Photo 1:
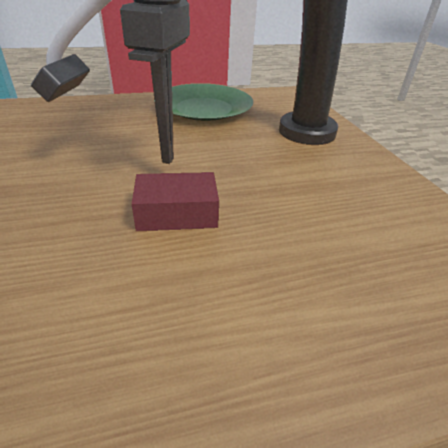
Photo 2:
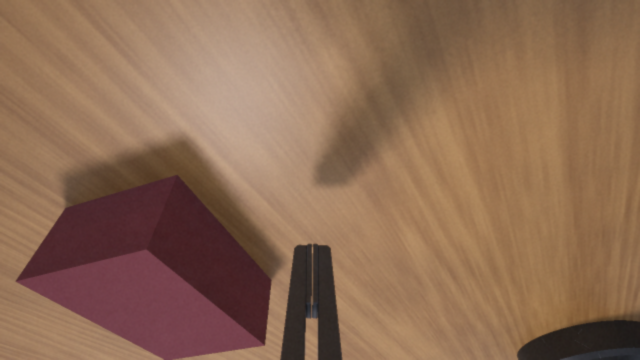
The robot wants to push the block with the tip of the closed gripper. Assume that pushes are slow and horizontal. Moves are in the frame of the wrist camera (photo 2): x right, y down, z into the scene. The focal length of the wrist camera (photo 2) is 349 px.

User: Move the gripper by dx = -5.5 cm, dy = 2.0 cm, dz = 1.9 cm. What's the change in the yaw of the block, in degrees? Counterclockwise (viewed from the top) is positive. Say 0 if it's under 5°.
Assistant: 0

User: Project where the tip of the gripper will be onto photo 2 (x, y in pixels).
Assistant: (181, 289)

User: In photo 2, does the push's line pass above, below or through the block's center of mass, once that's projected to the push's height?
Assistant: Through it
